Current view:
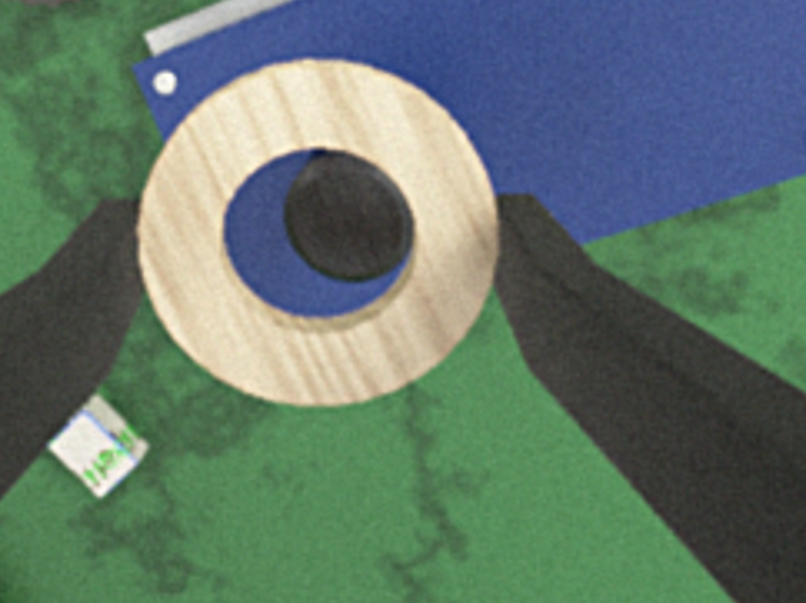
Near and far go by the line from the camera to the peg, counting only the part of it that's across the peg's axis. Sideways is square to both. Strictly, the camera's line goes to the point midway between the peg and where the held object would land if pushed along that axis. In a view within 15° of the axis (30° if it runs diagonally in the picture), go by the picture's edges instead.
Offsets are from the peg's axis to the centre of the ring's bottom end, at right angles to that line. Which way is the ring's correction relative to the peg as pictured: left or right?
Right

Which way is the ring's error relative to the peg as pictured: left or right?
Left

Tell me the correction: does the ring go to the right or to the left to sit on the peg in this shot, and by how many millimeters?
To the right, 3.2 millimeters

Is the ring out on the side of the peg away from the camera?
No

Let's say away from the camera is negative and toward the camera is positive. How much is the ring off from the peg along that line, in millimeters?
+6.2 mm

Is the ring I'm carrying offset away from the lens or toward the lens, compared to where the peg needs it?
It's offset toward the lens.

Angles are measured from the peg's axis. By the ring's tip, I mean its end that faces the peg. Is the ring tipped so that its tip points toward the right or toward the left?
Its tip points toward the left.
